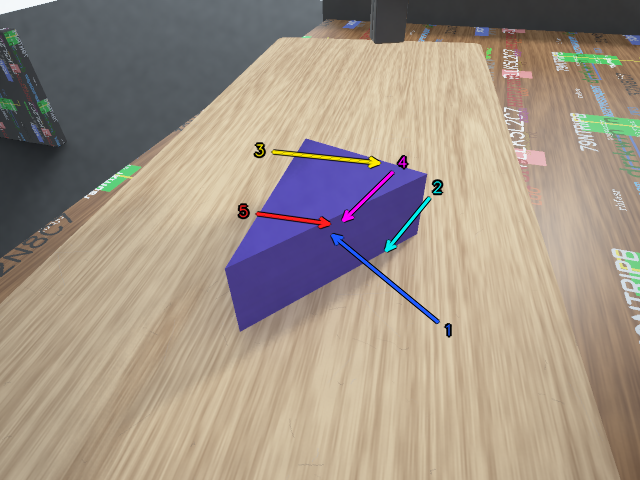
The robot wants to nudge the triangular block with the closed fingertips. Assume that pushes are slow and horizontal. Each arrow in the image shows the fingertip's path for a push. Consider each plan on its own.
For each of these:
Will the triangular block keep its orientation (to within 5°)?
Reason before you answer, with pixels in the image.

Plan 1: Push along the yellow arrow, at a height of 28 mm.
Center of mass: (326, 216)
Path: (273, 151) to (378, 163)
Looking along the push, its line passes 39 mm left of the center of mass.
Pushing on the left turns it clockwise.
Answer: No

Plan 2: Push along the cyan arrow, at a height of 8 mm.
Center of mass: (326, 216)
Path: (429, 198) to (386, 249)
Looking along the push, its line passes 31 mm left of the center of mass.
Pushing on the left turns it clockwise.
Answer: No
